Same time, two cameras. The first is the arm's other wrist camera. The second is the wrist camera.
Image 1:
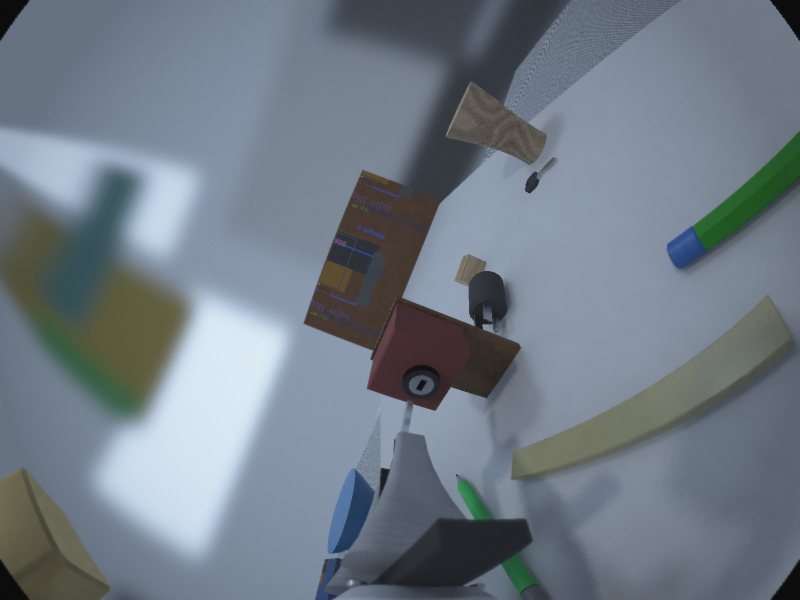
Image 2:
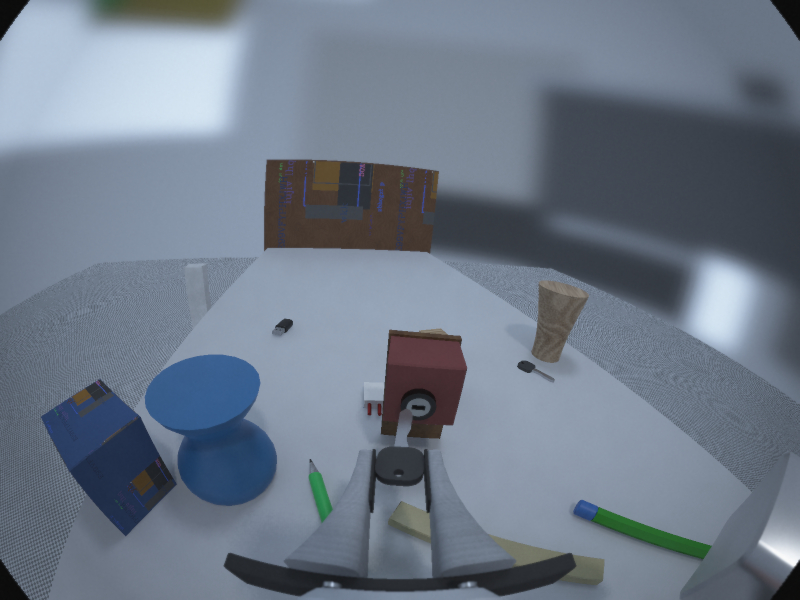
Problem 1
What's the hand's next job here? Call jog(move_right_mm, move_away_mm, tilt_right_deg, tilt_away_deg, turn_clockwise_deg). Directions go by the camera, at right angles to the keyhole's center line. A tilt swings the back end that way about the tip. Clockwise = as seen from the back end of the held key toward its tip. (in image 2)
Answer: jog(5.9, 4.3, 3, 4, 5)
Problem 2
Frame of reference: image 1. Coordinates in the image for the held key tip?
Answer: [409, 402]
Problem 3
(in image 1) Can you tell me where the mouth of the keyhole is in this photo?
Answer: [421, 385]
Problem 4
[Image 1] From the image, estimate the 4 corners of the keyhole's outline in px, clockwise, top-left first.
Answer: [421, 379], [427, 381], [421, 391], [415, 389]
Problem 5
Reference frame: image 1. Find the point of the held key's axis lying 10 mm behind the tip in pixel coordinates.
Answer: [407, 416]
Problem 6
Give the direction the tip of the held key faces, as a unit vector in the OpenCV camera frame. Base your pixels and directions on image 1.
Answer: [0.13, -0.42, 0.90]
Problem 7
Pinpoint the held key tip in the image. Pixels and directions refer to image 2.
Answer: [407, 411]
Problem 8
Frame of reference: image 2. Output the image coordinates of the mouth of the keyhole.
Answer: [418, 407]
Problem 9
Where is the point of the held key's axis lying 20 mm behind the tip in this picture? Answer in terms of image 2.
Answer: [403, 436]
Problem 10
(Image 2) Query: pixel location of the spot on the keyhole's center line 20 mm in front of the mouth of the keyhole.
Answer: [419, 433]
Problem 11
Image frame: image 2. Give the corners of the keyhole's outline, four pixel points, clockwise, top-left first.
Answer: [412, 404], [425, 405], [424, 410], [411, 409]
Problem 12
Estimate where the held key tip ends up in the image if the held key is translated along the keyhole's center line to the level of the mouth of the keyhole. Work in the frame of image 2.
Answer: [407, 401]
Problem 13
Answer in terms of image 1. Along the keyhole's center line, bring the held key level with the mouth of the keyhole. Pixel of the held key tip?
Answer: [410, 392]
